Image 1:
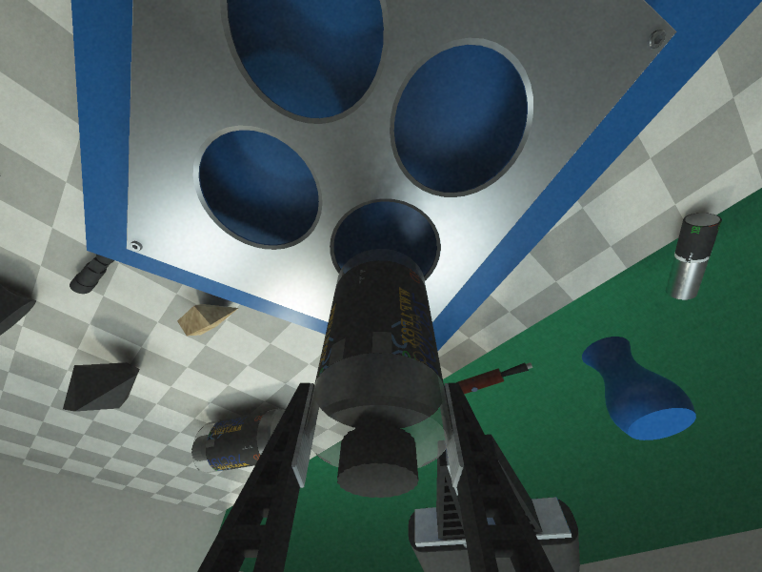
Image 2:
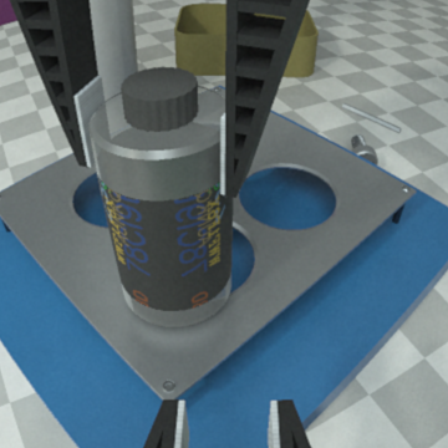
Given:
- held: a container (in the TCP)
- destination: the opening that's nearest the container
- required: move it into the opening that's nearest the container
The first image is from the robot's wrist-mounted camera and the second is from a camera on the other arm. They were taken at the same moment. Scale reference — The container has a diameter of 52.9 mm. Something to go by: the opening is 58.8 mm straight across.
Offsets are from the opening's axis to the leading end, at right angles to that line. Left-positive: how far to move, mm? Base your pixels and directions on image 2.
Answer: -12 mm

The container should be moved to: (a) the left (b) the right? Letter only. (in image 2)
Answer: b

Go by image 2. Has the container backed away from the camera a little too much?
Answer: No

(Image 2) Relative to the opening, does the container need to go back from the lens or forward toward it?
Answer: Back from the lens, 20 mm.
